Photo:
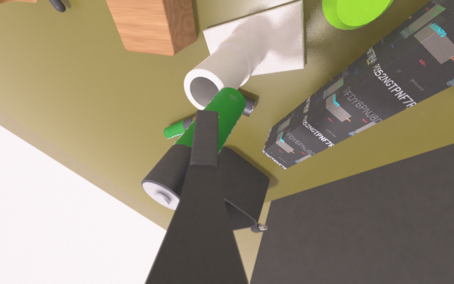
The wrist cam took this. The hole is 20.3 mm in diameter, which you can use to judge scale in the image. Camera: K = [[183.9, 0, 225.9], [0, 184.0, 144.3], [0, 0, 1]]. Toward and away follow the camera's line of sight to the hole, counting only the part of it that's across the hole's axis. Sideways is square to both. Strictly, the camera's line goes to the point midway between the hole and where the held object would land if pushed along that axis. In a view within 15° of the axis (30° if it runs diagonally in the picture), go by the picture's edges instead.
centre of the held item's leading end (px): [230, 101]
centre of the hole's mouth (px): [204, 93]
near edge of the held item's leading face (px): [240, 91]
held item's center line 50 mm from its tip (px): [185, 165]
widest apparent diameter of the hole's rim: 35 px
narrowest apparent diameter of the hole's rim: 26 px
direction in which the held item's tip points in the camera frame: [0.38, -0.66, 0.64]
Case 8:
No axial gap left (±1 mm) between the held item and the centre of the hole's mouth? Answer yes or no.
yes
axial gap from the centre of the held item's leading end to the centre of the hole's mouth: 0.2 mm
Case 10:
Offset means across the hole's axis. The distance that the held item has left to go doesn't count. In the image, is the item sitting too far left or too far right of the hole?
Right
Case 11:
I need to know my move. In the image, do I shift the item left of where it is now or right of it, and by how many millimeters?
Left of it, 14.8 mm
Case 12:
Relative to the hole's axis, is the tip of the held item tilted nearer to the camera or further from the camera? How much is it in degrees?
0°
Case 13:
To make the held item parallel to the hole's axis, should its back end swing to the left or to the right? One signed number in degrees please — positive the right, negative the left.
0
